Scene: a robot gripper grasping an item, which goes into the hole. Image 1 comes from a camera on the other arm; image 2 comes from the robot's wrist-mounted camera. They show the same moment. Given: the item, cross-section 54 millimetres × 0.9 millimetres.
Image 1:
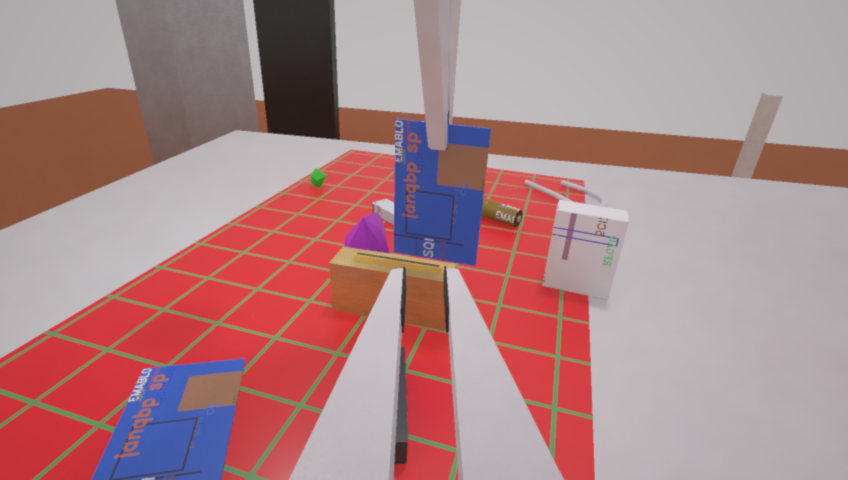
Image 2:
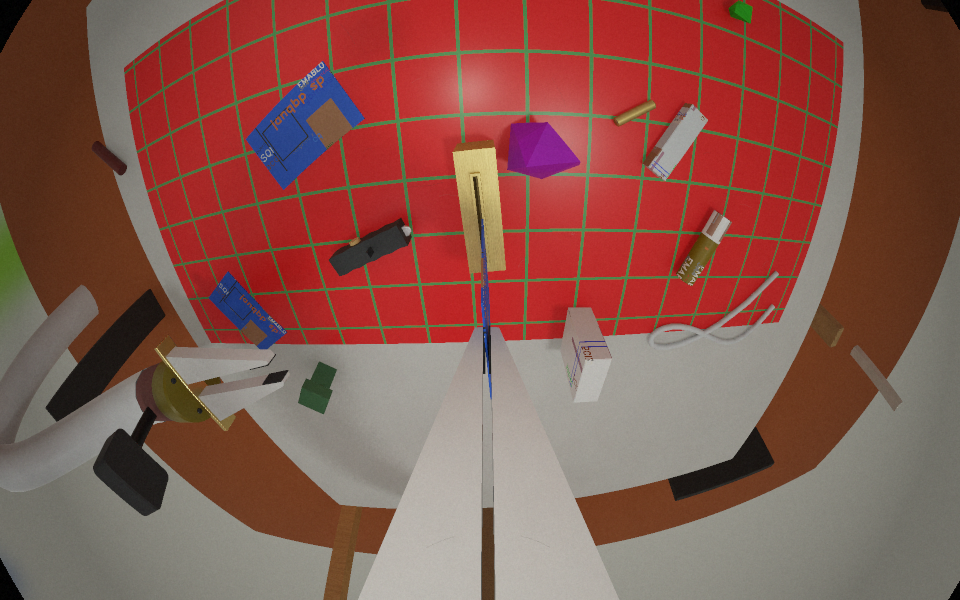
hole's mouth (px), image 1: [397, 259]
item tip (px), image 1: [433, 259]
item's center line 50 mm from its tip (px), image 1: [438, 185]
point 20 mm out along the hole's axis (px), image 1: [397, 231]
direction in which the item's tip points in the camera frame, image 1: [-0.04, 0.89, 0.46]
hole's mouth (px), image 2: [480, 221]
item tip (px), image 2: [485, 260]
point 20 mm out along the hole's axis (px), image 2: [480, 234]
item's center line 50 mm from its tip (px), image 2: [486, 306]
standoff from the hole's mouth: 4.0 mm
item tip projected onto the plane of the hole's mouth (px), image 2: [485, 257]
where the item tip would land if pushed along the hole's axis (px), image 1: [433, 264]
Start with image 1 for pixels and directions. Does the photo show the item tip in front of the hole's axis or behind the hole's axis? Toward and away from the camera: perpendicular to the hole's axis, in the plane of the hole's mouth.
in front
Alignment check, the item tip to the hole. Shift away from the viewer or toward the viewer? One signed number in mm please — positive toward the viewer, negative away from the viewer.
-4.6
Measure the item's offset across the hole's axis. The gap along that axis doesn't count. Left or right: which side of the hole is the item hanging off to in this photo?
right
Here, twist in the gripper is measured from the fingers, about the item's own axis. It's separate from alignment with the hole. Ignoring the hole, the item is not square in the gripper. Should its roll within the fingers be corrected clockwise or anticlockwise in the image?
Clockwise
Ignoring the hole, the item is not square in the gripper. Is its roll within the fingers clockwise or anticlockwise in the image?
Anticlockwise
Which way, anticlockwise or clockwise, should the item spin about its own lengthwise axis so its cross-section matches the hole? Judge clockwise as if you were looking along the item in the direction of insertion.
anticlockwise
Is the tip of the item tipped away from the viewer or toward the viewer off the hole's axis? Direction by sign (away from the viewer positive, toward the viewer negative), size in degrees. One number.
0
